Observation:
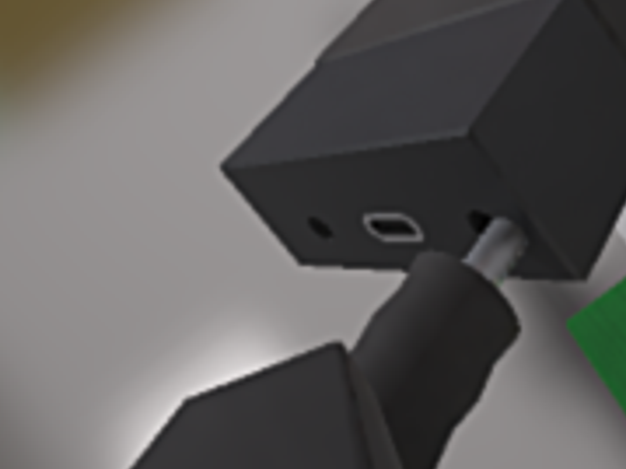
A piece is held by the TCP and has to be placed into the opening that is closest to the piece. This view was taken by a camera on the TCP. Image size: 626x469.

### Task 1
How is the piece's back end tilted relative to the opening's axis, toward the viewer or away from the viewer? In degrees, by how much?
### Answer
toward, 2°

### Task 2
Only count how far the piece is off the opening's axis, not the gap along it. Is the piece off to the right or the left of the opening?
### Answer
It's off to the right.

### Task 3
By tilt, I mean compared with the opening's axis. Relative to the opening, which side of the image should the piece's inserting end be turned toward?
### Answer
Left

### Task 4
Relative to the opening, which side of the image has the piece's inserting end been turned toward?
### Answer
Right

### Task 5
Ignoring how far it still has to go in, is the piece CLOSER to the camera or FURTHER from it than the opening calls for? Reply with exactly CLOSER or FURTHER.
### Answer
CLOSER

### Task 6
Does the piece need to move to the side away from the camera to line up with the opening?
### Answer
Yes

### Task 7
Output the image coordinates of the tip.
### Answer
(510, 232)

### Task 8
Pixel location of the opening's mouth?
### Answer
(486, 226)

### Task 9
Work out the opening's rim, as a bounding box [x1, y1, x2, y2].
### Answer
[466, 210, 506, 242]

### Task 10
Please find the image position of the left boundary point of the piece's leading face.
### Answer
(493, 220)

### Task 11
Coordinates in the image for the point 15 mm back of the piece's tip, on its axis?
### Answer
(433, 342)

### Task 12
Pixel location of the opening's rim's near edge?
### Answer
(491, 217)

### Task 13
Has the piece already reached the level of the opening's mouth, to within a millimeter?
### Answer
yes

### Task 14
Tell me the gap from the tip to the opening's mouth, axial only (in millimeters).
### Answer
0.3 mm

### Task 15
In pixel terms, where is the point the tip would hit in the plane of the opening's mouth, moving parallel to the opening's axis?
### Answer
(511, 230)
